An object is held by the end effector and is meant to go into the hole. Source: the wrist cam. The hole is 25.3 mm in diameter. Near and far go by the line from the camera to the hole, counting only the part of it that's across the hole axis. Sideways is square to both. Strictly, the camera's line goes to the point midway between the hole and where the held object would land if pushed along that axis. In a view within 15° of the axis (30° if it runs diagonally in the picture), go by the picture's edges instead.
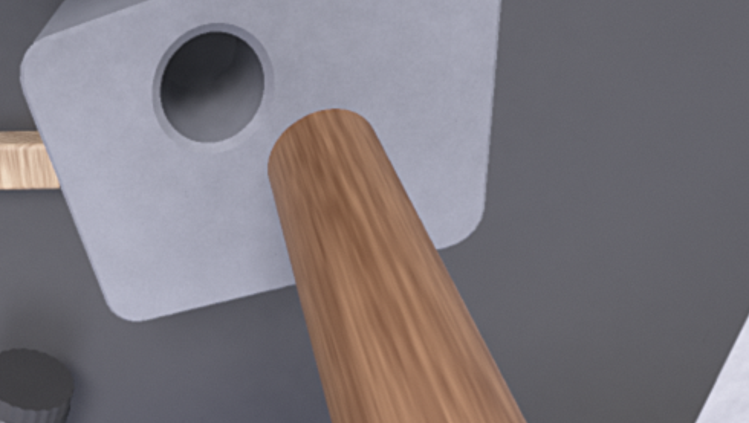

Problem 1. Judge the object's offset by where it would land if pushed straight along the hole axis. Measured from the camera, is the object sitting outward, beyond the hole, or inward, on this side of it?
Outward
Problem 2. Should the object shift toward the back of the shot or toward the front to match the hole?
Toward the front
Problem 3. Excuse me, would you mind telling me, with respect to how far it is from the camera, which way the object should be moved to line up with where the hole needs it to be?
Nearer the camera
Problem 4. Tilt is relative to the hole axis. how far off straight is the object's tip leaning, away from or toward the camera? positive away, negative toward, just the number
-9°
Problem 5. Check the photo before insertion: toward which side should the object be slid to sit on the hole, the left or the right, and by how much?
The left, 14 mm
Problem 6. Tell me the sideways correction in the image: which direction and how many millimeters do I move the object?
Left, 14 mm
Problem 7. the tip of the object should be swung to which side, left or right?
left
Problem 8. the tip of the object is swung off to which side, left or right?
right
